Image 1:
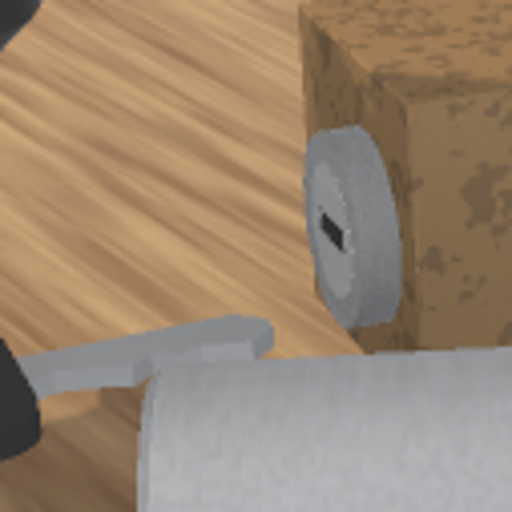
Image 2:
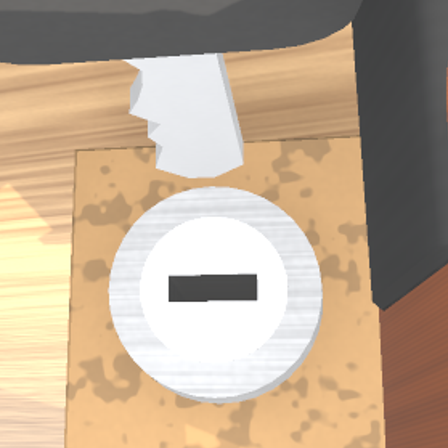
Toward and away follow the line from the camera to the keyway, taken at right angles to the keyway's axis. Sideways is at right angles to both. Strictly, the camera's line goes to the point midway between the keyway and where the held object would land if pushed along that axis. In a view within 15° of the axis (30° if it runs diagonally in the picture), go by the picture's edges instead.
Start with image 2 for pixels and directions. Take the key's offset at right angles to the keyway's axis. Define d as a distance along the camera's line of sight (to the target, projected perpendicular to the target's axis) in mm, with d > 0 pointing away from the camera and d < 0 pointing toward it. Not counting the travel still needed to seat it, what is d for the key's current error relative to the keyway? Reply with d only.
9.2
